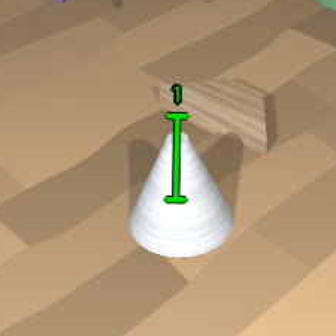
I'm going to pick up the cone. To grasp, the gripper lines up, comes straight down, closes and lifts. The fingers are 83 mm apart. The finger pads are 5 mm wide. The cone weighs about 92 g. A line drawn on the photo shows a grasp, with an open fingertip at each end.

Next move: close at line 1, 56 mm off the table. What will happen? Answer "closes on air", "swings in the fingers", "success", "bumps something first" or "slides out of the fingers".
success
